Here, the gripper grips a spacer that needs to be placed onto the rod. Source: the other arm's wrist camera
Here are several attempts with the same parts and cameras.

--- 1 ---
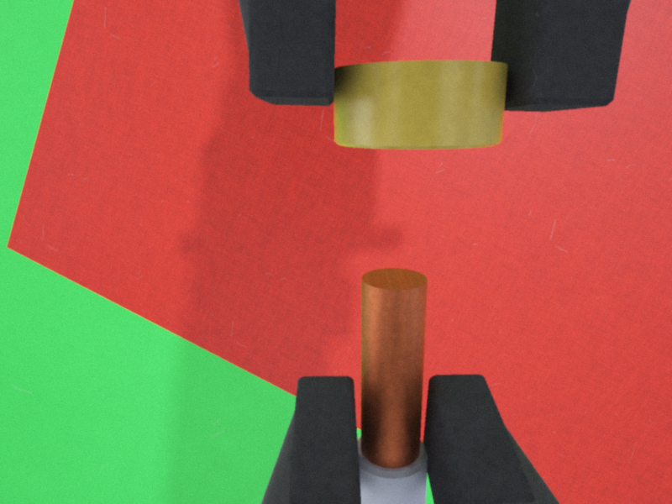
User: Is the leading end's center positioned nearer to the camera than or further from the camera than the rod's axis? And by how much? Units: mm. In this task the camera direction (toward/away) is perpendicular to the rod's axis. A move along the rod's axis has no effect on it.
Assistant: nearer, 3 mm
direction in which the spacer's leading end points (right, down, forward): [0.01, 0.96, 0.28]

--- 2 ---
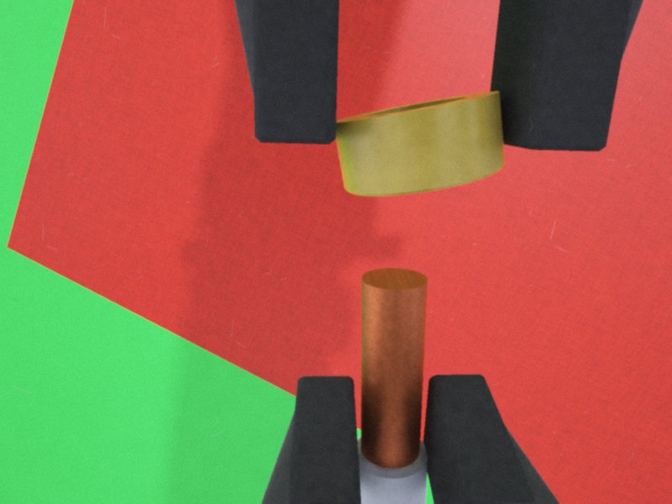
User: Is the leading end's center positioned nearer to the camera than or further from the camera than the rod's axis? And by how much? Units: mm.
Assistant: nearer, 2 mm
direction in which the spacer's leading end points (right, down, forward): [0.18, 0.94, 0.30]
